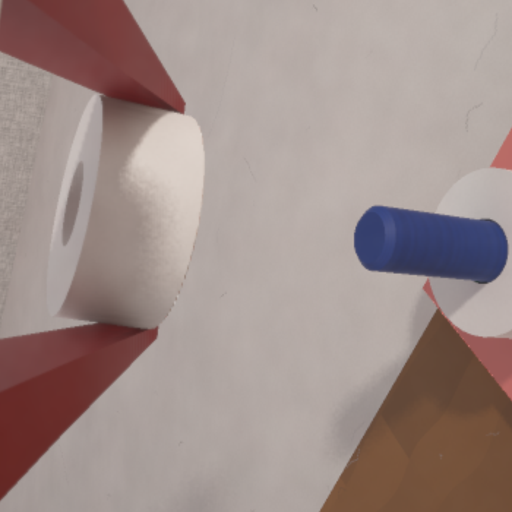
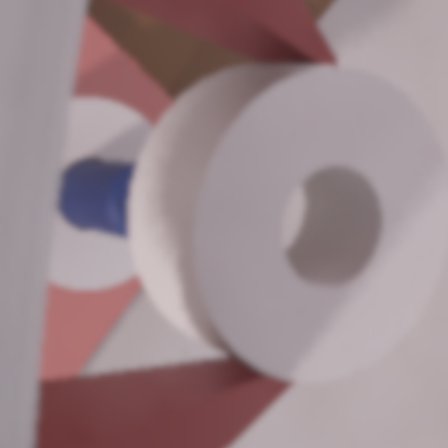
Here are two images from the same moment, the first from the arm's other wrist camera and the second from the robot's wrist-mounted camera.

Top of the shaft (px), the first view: (368, 237)
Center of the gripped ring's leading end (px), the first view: (167, 221)
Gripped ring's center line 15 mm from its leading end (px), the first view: (88, 206)
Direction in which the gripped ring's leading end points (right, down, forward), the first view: [0.91, 0.20, 0.35]
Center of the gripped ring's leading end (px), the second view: (258, 208)
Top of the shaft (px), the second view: (146, 202)
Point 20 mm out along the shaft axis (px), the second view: (189, 208)
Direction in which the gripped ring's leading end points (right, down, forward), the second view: [-0.66, -0.10, 0.75]
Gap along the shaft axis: 4.85 cm
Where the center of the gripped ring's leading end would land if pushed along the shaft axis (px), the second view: (138, 193)
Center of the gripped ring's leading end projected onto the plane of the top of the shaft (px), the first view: (373, 244)
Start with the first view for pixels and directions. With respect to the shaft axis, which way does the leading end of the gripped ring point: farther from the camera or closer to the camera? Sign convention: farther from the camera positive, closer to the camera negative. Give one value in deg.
-6
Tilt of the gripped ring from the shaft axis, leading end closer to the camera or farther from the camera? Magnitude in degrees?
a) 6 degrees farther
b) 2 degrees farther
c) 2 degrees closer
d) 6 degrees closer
d
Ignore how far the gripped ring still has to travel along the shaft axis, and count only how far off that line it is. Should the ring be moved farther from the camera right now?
Yes
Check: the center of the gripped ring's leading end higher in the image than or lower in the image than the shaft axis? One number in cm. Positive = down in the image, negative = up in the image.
0.14
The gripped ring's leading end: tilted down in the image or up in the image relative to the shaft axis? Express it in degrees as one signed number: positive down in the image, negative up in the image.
4
